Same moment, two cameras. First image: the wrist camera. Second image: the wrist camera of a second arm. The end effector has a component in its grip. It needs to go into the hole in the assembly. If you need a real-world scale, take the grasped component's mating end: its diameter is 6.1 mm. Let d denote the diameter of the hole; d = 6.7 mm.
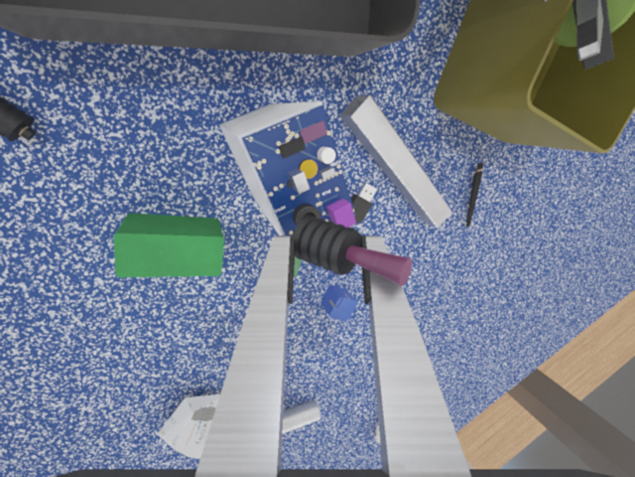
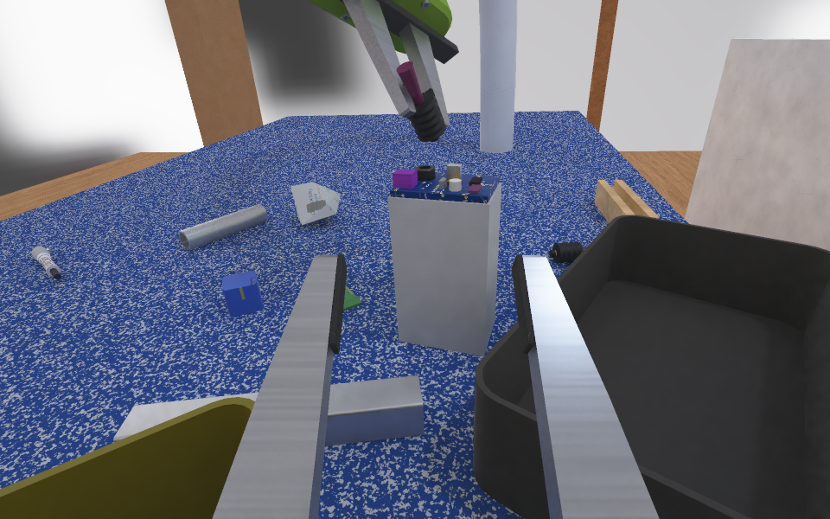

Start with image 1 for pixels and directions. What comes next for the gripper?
Swing the component's back end 30° left, pivoting on its tip. Move the component 9 mm right. Then guide it straight in.
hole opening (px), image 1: [308, 219]
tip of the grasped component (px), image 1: [297, 234]
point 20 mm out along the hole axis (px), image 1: [327, 237]
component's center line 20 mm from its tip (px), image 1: [341, 249]
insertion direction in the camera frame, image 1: [-0.36, -0.37, 0.85]
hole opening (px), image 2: [424, 167]
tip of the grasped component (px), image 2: [434, 138]
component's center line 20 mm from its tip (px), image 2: [421, 107]
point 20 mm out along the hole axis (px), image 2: [423, 130]
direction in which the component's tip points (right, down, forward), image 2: [0.36, 0.58, 0.73]
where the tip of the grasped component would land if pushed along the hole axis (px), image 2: [435, 163]
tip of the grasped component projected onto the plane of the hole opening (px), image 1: [287, 222]
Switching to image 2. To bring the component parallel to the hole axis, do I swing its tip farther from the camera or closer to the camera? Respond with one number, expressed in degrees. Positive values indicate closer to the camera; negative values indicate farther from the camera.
24
